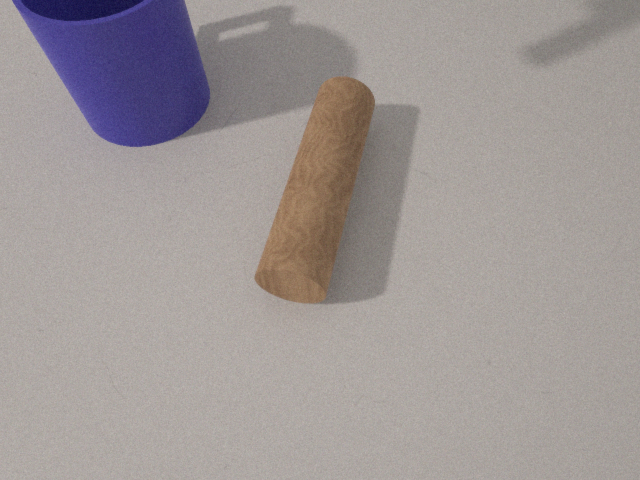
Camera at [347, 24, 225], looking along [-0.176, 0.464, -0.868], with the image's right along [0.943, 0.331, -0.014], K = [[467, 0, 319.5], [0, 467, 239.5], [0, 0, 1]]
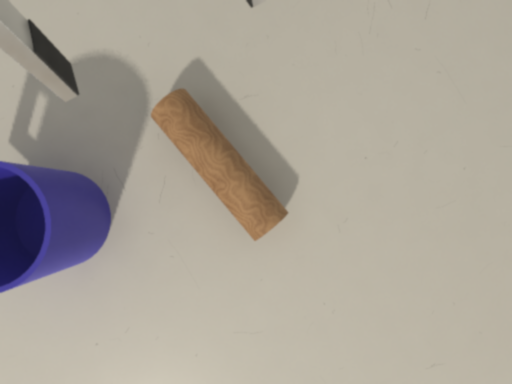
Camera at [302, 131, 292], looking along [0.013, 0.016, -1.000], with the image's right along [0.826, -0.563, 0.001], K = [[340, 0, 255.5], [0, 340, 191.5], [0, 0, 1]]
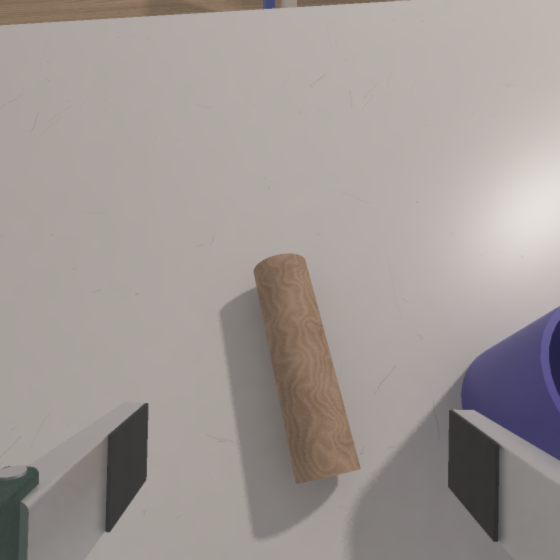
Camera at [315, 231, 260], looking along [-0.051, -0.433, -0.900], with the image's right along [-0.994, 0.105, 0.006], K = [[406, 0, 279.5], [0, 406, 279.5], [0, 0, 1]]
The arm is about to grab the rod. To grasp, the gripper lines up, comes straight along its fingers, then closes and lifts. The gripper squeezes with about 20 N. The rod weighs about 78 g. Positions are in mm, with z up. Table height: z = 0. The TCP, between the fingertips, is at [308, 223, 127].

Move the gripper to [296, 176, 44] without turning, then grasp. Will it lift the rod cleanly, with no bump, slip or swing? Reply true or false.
false

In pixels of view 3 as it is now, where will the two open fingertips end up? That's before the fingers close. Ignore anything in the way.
[217, 358] and [385, 362]

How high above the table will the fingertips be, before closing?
44 mm

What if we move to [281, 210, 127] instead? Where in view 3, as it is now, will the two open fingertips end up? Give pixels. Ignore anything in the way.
[235, 387] and [519, 393]

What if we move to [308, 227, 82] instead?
[179, 460] and [407, 465]

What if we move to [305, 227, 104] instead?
[174, 458] and [433, 464]

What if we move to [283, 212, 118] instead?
[231, 400] and [500, 406]
